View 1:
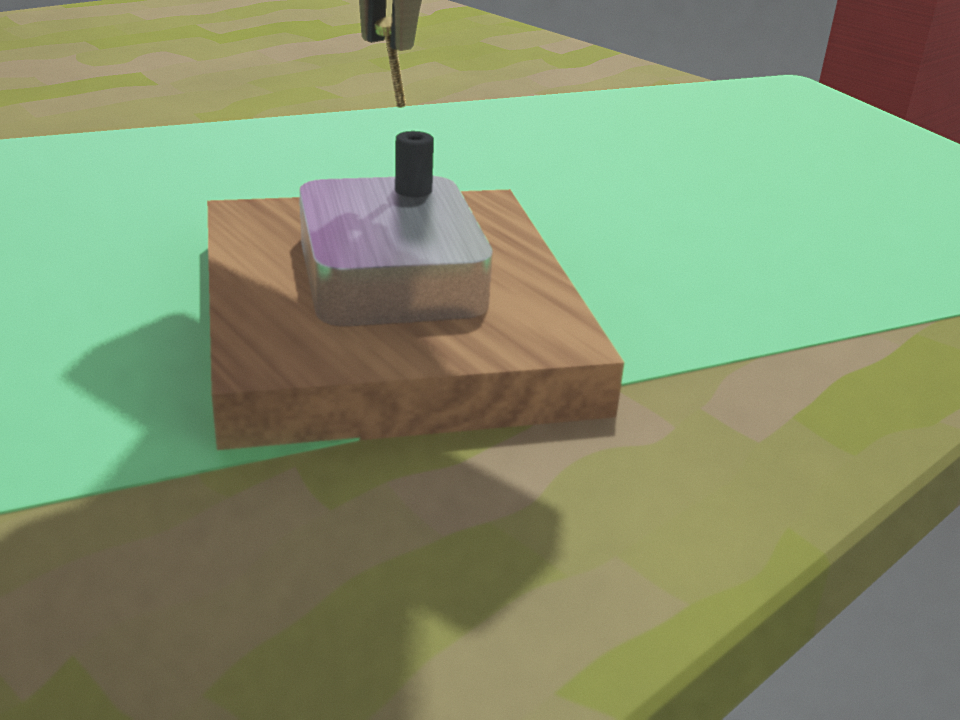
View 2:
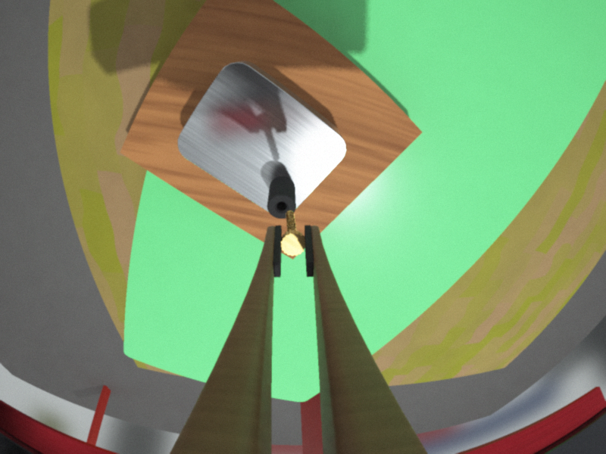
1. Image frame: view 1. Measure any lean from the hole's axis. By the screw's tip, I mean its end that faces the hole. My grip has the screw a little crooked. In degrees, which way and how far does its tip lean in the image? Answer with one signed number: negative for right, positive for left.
-9°

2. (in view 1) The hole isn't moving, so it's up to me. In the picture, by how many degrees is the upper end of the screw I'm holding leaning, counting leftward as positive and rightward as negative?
9°

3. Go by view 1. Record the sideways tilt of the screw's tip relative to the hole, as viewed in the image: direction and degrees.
Right, 9°

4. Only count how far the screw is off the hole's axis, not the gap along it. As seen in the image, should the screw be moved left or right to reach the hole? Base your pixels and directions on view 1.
Right

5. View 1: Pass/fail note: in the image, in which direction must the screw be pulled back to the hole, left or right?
Right

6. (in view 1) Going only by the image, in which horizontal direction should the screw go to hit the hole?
Rightward

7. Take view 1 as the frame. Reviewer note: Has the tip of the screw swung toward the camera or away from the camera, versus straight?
The tip has swung 8° away from the camera.

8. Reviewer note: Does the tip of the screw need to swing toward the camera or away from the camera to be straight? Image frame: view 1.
The tip needs to swing 8° toward the camera.
